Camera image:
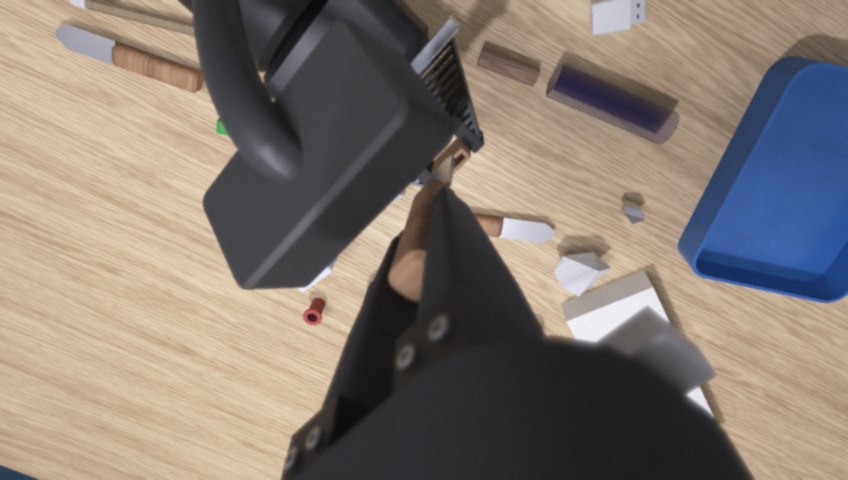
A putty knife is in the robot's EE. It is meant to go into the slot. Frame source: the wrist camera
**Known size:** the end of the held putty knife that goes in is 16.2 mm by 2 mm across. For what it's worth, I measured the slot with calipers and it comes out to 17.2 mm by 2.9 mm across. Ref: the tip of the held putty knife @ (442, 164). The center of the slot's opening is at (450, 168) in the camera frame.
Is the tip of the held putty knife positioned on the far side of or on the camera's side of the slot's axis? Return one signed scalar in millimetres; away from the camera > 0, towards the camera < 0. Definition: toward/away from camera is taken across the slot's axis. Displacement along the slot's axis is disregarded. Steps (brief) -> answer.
Tip at (442, 164), slot at (450, 168)
Gap along the axis ≈ 4.6 mm
Pushed straight in, it lands at (443, 161)
Its miss has a component of 6.0 px towards the camera
Scale that way ≈ 2.13 px/mm
Offset = 6.0 / 2.13 = 2.8 mm
Answer: -2.8

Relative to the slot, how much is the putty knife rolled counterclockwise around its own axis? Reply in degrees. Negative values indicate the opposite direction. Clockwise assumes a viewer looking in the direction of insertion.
3
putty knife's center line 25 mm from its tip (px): (438, 184)
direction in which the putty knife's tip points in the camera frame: [0.10, -0.45, 0.89]
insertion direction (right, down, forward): [0.09, -0.46, 0.88]
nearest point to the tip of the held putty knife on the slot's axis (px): (449, 171)
